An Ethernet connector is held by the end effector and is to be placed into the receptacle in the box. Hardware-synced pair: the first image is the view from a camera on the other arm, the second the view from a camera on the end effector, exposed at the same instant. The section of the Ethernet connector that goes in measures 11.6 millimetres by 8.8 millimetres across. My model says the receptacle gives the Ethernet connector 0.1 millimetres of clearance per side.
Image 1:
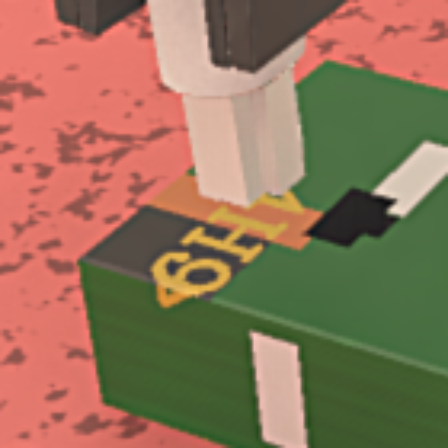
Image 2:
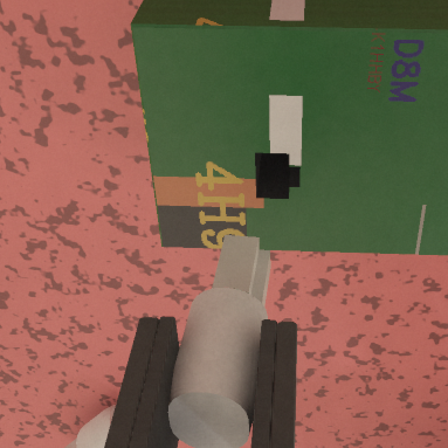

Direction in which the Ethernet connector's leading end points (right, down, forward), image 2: [0.10, -0.53, 0.84]
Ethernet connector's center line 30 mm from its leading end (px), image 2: (214, 395)
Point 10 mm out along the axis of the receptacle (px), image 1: (346, 148)
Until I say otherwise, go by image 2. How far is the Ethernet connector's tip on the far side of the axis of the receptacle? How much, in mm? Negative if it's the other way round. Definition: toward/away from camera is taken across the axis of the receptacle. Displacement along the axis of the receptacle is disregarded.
12
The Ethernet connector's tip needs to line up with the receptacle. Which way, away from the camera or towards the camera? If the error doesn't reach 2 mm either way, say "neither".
Towards
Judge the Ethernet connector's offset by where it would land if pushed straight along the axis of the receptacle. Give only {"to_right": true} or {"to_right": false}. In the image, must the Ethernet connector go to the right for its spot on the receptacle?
{"to_right": true}
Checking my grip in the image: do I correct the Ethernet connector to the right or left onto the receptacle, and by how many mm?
Right, 4 mm
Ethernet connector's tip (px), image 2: (243, 256)
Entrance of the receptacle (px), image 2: (272, 176)
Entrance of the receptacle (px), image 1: (350, 217)
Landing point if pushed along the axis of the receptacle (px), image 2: (247, 218)
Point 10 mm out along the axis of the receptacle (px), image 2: (269, 210)
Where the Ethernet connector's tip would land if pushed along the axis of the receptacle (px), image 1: (261, 254)
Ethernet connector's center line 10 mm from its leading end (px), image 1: (241, 103)
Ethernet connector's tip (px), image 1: (253, 177)
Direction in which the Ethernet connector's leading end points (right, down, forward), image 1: [0.03, 0.86, 0.50]
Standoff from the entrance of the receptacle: 11 mm
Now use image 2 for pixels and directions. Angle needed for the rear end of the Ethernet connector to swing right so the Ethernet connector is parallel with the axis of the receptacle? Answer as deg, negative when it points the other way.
3
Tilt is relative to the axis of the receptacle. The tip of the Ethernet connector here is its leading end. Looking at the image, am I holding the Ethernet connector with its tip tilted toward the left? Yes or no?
No
